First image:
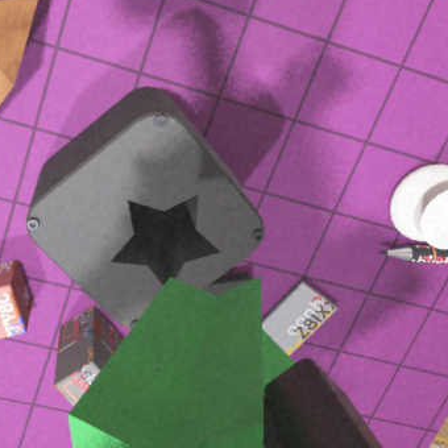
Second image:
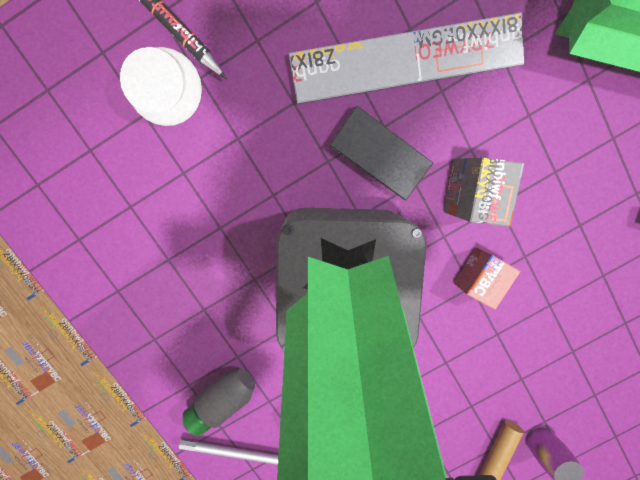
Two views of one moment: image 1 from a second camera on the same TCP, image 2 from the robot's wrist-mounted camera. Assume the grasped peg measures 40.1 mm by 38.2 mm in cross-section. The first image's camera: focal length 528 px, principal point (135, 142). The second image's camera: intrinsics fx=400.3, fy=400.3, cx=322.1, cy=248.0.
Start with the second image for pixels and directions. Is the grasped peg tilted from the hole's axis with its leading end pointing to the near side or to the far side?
Near side
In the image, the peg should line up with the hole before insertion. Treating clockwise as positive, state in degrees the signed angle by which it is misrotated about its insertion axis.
-2°
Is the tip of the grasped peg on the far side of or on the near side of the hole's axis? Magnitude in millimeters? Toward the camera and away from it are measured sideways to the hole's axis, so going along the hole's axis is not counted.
Near side, 8.6 mm
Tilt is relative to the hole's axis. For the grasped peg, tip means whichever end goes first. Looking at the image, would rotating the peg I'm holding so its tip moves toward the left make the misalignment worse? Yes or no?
No
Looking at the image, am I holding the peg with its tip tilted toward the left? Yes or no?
No
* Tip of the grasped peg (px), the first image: (219, 339)
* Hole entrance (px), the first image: (165, 240)
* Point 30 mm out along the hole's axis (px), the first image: (176, 287)
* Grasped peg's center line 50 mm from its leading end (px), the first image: (199, 431)
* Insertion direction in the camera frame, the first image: [-0.06, -0.31, 0.95]
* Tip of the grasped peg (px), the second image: (345, 296)
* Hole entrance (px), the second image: (346, 275)
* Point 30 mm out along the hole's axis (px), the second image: (353, 296)
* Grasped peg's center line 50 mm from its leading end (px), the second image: (362, 446)
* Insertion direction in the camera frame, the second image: [-0.03, -0.21, 0.98]
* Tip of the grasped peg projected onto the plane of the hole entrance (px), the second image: (336, 259)
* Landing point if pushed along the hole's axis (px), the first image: (188, 245)
